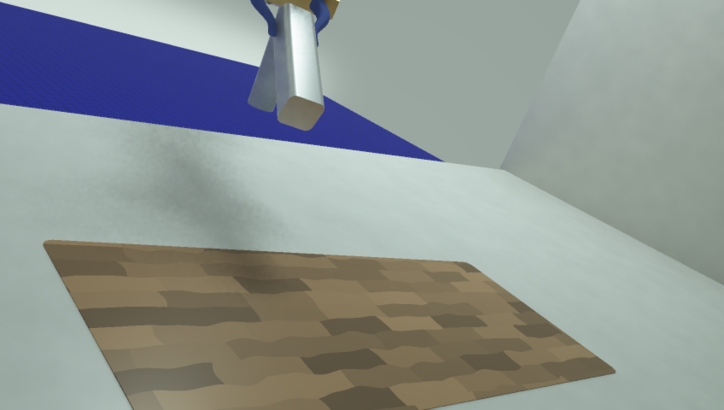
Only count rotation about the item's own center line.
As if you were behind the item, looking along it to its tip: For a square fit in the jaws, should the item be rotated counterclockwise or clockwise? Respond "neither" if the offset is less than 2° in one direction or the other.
Clockwise

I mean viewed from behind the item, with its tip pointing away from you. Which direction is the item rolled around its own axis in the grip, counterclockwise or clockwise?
Counterclockwise
